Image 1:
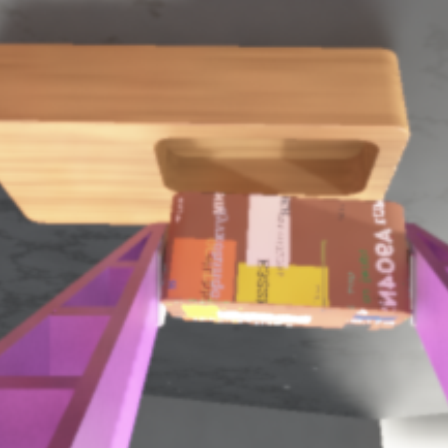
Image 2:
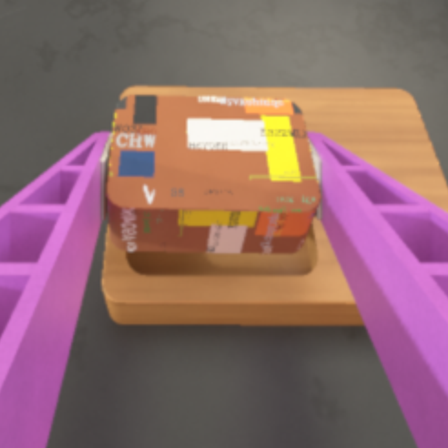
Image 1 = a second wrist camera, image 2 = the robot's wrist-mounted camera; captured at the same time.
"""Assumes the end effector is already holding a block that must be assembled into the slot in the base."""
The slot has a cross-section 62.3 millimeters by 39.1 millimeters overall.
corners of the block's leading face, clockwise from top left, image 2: [118, 138], [286, 143], [308, 254], [106, 251]
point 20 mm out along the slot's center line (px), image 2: [223, 183]
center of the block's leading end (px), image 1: [284, 214]
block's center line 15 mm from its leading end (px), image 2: [209, 166]
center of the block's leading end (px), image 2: [205, 191]
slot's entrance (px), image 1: [265, 169]
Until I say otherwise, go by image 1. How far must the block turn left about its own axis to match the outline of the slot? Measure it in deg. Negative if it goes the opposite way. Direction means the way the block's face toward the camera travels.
0
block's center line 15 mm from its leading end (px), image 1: [283, 273]
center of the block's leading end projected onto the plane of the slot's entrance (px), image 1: [283, 169]
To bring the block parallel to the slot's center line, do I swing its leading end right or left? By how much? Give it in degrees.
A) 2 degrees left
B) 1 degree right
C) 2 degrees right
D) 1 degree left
A
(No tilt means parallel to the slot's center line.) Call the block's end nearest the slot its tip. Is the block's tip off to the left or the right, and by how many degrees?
The right, 2°
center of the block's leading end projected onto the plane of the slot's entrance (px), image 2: [203, 208]
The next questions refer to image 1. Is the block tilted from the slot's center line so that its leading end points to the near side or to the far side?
near side
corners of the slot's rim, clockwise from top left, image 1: [150, 136], [383, 140], [363, 196], [165, 193]
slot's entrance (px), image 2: [219, 209]
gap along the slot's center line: 13.2 mm
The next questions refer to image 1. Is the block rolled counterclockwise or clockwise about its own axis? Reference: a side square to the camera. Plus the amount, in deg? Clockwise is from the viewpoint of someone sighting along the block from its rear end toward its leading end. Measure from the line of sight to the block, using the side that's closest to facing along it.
2 degrees clockwise
